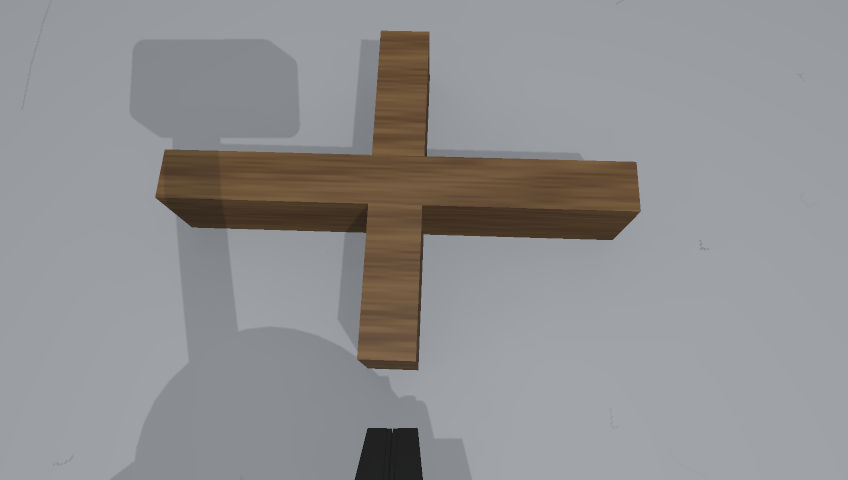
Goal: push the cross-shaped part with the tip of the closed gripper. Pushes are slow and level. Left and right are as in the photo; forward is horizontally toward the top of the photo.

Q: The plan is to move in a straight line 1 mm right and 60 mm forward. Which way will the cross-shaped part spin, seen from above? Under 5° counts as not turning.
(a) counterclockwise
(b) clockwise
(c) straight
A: c

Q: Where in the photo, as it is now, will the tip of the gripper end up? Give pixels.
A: (399, 217)

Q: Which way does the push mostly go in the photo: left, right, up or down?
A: up

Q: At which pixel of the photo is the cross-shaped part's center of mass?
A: (399, 196)

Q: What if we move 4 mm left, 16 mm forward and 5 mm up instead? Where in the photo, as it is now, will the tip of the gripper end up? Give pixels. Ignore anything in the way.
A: (377, 378)
